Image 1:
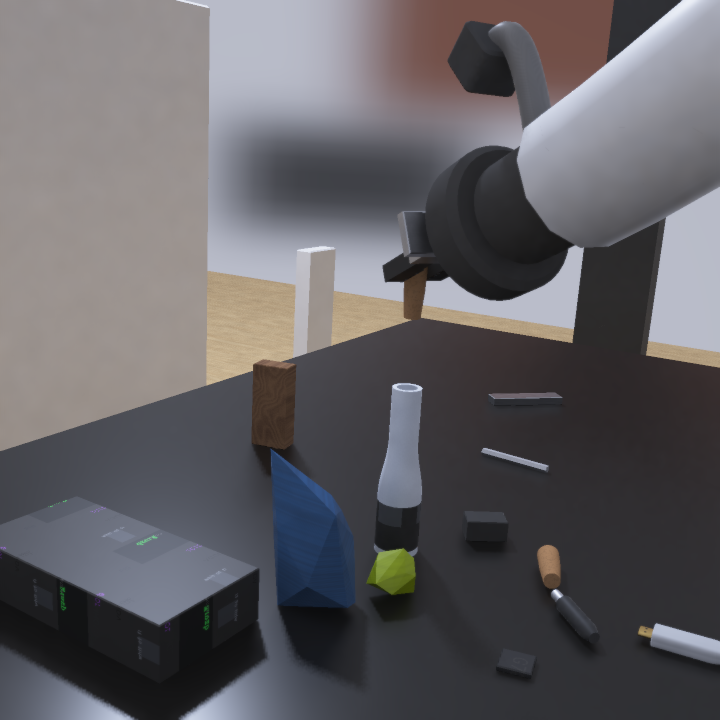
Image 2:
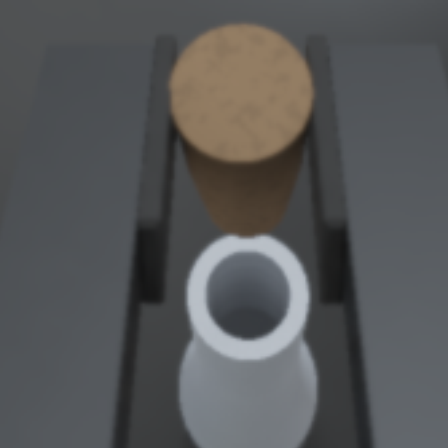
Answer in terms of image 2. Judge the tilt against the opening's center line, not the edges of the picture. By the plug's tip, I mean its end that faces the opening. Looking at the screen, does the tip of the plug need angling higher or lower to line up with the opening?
Lower
